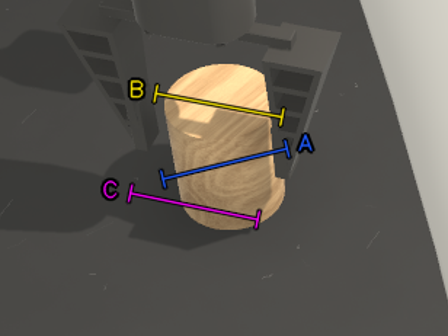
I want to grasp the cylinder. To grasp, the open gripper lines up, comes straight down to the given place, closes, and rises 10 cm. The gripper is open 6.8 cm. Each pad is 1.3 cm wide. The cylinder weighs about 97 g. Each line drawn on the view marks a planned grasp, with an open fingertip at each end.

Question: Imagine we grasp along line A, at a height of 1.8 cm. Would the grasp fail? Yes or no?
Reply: No
